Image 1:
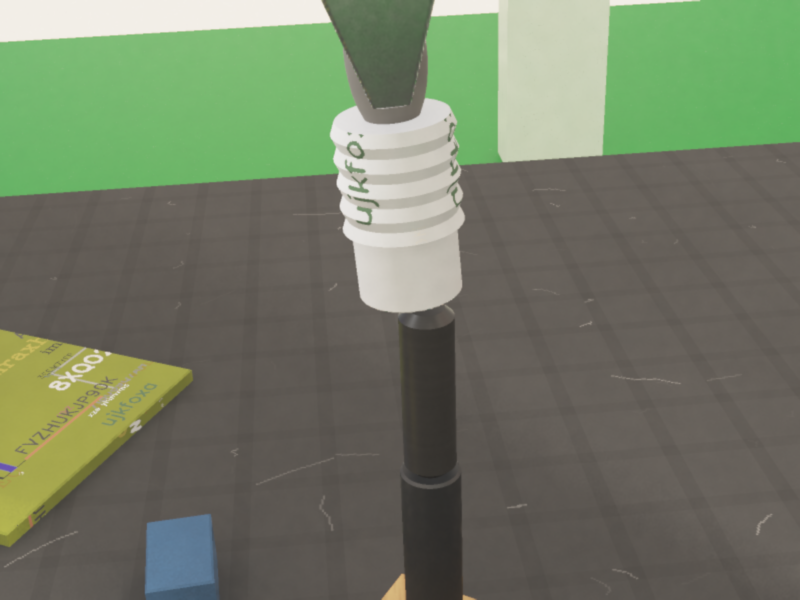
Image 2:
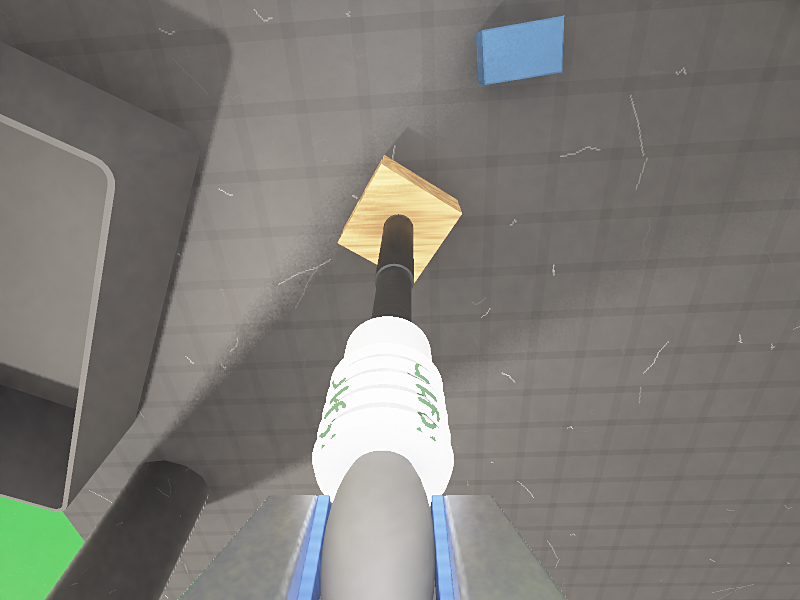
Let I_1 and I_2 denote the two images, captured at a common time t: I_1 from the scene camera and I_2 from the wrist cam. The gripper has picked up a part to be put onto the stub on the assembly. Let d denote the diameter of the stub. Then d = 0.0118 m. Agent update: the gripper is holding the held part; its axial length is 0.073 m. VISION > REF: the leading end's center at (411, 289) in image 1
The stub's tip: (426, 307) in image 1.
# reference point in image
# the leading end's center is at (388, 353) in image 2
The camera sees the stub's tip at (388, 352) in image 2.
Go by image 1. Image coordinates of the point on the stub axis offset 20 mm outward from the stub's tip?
(423, 218)
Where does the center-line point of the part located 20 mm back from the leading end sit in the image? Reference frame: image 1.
(401, 199)
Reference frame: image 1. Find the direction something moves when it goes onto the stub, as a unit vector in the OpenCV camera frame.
[0.04, 0.89, 0.46]
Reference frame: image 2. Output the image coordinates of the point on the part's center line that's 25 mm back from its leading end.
(385, 423)
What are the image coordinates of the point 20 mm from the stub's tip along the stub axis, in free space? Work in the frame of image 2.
(384, 407)
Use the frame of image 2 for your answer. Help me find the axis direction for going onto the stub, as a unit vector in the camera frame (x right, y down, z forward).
[0.02, -0.49, 0.87]
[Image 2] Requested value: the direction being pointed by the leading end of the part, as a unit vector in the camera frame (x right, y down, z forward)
[0.00, -0.43, 0.90]
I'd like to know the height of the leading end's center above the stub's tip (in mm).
4.2 mm
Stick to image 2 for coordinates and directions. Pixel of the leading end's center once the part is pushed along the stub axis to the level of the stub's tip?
(389, 343)
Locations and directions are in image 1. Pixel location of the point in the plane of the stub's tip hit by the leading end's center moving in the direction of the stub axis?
(411, 307)
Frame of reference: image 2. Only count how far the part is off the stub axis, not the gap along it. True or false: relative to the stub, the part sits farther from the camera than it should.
False
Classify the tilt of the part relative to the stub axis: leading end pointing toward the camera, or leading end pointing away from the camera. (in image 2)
Away
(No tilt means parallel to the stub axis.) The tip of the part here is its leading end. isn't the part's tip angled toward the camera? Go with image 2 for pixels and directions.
no
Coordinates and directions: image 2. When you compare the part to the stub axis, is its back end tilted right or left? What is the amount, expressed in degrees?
Right, 1 degree
